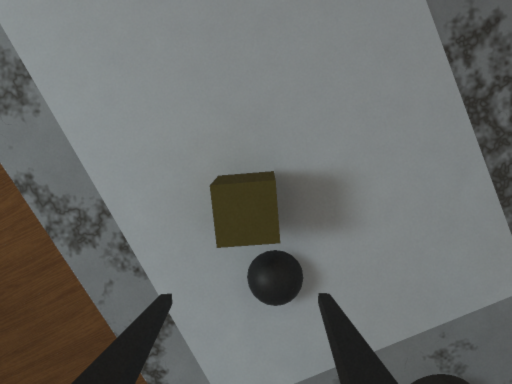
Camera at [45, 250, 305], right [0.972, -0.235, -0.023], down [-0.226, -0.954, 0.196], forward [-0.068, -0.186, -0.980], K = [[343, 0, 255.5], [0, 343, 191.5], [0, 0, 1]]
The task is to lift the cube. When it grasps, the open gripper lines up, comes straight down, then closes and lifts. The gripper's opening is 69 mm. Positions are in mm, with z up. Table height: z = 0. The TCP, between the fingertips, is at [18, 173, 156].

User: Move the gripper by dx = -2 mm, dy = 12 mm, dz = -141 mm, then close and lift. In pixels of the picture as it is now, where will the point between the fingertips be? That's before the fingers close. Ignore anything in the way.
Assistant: [247, 205]

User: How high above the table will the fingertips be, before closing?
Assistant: 15 mm

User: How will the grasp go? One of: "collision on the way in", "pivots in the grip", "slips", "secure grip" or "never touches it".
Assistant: secure grip
